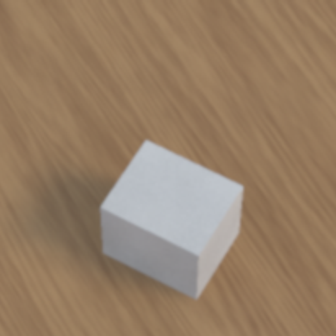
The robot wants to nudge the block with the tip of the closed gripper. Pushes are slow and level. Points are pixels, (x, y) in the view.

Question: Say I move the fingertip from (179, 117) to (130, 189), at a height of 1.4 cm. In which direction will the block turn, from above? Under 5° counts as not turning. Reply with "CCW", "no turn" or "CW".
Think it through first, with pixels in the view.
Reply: In the view, it goes mostly down.
The center of mass is at (171, 220).
The push's line passes left of the center of mass.
Pushing down, left of the center of mass, turns it counterclockwise.
Answer: CCW
